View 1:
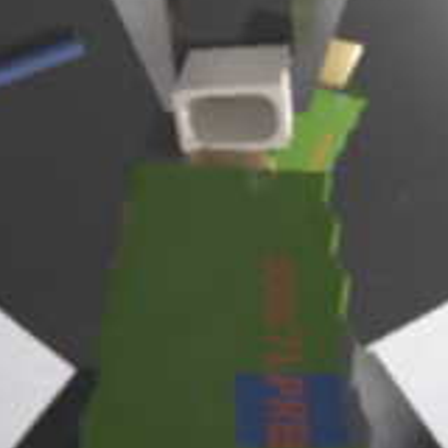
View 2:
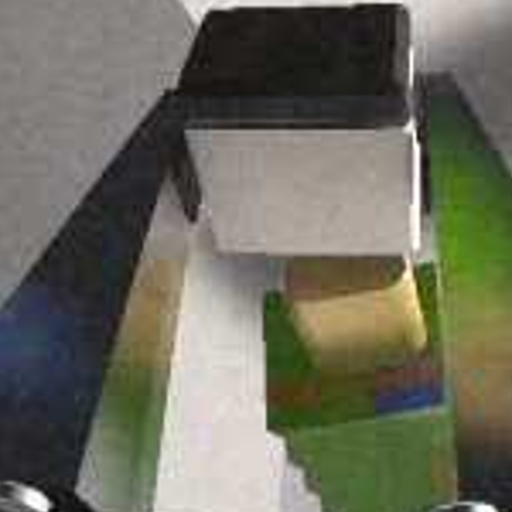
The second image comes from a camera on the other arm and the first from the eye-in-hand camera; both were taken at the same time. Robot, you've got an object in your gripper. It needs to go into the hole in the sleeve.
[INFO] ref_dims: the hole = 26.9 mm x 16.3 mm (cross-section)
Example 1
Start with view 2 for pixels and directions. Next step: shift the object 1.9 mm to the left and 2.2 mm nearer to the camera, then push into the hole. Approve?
Not yet. Swing the object's back end 6° to the left, pivoting on its leading end. Roll it 9° anticlockwise, as seen from its back end. Then make that move, and guide it straight in.
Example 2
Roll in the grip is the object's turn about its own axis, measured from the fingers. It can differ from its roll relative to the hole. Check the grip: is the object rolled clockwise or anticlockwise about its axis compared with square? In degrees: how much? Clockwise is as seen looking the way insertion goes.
Clockwise, 9°
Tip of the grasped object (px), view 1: (228, 168)
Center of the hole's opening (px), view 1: (231, 119)
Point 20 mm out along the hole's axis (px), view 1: (222, 160)
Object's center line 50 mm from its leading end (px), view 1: (225, 313)
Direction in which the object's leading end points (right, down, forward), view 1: [-0.04, -0.65, 0.76]
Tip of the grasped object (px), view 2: (343, 269)
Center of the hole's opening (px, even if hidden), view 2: (321, 206)
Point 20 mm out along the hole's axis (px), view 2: (334, 280)
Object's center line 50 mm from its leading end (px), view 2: (387, 399)
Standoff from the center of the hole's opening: 20.1 mm
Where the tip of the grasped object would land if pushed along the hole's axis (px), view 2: (331, 195)
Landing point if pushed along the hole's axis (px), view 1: (237, 127)
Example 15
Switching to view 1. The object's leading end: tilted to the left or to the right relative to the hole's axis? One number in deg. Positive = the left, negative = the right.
+5
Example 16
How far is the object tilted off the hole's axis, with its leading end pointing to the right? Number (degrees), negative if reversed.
-5
